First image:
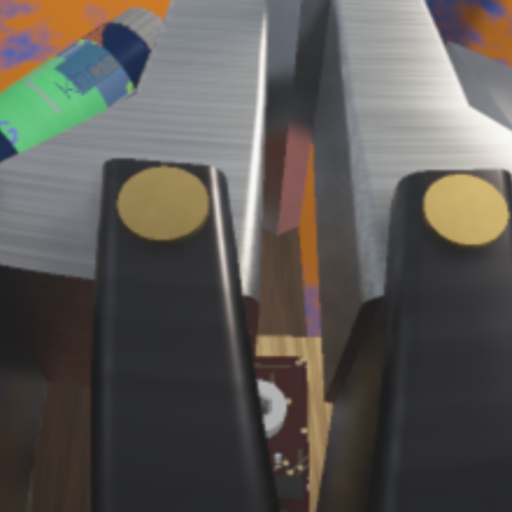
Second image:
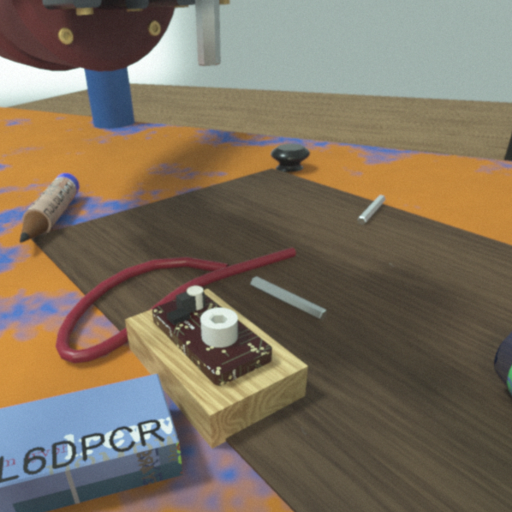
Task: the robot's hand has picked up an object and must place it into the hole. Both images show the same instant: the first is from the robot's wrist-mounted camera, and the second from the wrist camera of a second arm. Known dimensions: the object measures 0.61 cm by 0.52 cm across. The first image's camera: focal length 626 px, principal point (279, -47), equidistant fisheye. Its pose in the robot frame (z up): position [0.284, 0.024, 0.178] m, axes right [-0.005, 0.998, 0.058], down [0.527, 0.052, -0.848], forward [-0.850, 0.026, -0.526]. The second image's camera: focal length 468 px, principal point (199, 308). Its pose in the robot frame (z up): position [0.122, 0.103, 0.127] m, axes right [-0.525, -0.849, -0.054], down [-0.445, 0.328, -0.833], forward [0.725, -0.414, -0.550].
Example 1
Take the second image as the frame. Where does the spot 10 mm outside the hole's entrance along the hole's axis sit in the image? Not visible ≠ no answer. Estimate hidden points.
(218, 294)
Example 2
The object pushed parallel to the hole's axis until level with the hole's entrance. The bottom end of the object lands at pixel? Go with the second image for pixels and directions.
(218, 318)
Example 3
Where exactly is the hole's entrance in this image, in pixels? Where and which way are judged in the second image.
(219, 318)
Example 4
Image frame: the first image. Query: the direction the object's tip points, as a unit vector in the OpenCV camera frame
[-0.06, 0.85, 0.52]
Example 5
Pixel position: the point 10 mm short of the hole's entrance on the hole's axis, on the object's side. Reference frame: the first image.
(258, 393)
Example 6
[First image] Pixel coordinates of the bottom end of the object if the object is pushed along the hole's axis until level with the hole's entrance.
(256, 406)
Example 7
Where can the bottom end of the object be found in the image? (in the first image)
(277, 216)
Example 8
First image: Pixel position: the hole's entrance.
(256, 406)
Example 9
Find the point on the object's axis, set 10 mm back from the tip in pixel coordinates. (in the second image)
(207, 20)
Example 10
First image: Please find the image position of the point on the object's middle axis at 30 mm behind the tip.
(295, 28)
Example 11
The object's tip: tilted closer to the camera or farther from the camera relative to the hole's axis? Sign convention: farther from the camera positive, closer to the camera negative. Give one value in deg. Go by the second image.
0
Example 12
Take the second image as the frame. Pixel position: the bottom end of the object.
(209, 64)
